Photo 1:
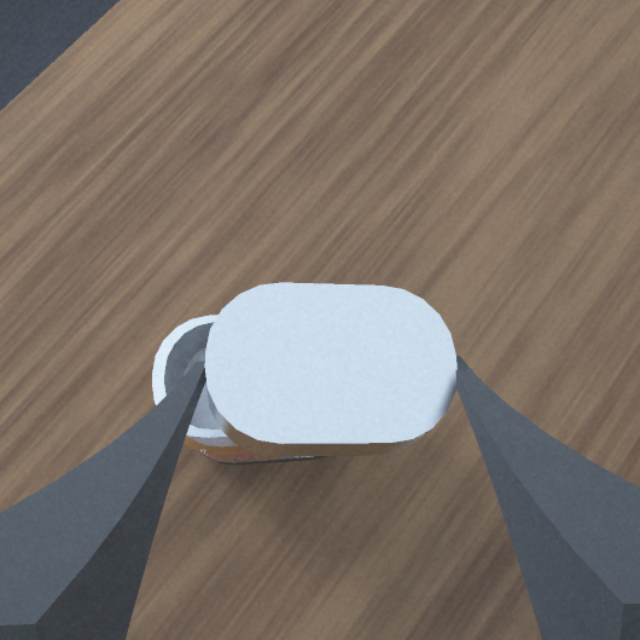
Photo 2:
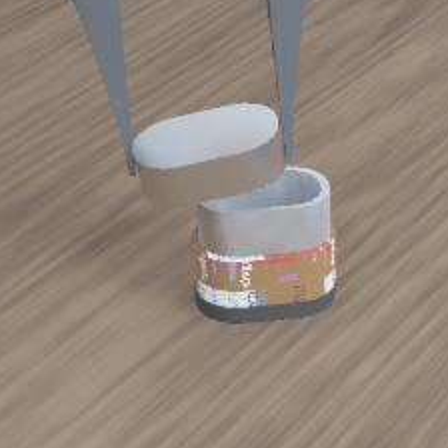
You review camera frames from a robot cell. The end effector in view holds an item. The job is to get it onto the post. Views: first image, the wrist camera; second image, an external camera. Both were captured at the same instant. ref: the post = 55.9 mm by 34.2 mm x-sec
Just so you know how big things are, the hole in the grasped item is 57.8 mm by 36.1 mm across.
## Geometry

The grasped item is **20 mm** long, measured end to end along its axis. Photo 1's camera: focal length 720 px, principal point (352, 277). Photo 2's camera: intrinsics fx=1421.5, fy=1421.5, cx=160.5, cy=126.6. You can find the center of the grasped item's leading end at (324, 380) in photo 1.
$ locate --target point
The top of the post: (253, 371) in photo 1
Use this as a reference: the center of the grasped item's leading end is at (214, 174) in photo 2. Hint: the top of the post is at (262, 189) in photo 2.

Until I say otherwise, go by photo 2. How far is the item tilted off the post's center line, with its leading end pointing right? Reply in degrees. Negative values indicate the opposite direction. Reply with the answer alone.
9
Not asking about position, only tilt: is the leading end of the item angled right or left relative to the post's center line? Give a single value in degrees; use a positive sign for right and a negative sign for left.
9
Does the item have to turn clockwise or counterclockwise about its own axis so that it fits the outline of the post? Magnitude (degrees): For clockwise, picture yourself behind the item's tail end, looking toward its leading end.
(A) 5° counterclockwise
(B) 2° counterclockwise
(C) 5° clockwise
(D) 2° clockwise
B
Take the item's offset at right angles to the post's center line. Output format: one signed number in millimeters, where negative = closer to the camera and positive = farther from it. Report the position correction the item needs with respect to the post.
-2.6
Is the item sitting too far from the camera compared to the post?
Yes
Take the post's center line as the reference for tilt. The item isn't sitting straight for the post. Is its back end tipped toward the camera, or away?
Toward
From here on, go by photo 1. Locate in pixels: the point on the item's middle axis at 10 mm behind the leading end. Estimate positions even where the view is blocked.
(329, 370)
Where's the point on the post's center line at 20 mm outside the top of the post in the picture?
(242, 354)
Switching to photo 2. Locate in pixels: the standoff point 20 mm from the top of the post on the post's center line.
(261, 147)
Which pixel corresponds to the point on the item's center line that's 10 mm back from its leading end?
(209, 154)
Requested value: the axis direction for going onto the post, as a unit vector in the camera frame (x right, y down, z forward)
[0.05, 0.89, 0.46]
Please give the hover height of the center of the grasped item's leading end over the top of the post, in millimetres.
6.6 mm
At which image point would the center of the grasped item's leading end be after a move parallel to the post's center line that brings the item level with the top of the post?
(214, 187)
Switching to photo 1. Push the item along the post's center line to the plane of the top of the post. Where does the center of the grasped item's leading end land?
(325, 385)
